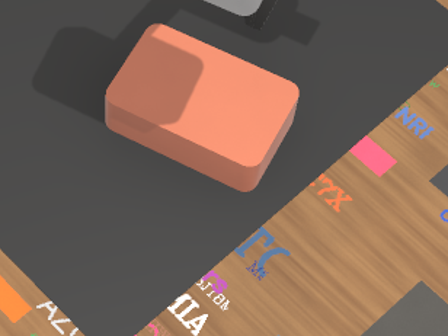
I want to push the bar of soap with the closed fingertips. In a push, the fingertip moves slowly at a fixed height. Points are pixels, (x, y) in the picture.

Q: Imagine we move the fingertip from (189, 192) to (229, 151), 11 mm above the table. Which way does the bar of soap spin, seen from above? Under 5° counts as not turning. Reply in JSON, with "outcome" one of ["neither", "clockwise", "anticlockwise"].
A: {"outcome": "anticlockwise"}
